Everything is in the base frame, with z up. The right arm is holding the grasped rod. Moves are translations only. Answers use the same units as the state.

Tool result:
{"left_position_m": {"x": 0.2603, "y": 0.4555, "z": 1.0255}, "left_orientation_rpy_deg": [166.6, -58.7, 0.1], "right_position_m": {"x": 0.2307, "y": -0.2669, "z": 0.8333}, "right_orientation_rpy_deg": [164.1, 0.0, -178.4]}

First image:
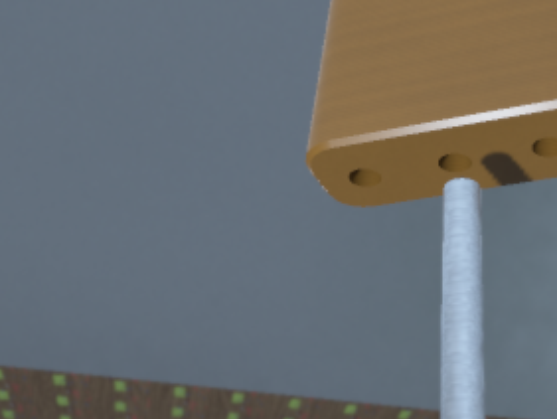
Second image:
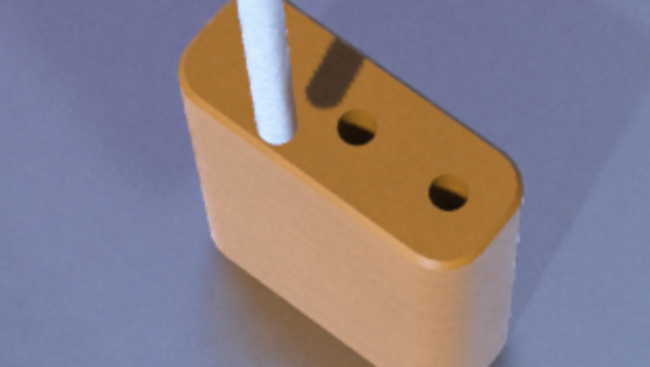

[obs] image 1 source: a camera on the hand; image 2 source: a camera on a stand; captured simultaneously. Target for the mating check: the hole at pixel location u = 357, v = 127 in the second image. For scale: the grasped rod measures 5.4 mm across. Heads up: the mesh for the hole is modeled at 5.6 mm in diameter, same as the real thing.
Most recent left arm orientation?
[166.6, -58.7, 0.1]

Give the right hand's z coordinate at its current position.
0.8333 m

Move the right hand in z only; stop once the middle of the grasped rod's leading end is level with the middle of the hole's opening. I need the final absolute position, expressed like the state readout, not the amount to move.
{"x": 0.2307, "y": -0.2669, "z": 0.8218}
